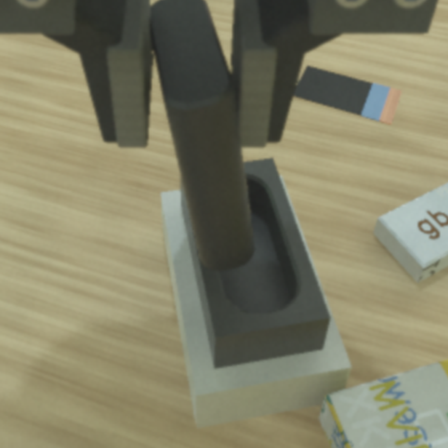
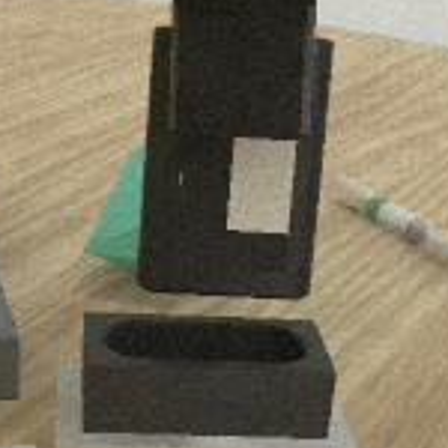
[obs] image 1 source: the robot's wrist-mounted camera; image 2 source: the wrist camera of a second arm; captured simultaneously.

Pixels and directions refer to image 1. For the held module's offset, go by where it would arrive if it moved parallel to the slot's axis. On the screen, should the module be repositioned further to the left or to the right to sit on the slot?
It should be repositioned further to the right.

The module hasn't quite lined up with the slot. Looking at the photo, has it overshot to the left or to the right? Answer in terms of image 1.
It has overshot to the left.

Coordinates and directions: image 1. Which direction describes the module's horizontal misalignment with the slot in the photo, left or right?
Left

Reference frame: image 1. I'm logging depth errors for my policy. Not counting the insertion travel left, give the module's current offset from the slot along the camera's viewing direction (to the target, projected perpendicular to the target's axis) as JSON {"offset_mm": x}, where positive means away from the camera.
{"offset_mm": 1.3}

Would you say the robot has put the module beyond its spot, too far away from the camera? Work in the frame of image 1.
Yes

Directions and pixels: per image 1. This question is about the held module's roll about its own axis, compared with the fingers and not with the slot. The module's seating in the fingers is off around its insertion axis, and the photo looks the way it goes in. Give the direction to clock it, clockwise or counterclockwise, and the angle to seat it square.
clockwise, 10°

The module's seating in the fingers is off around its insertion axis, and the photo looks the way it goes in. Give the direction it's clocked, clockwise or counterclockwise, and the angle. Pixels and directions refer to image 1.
counterclockwise, 10°

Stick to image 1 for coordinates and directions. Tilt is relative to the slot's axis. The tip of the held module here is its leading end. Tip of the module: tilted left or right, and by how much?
Right by 7°
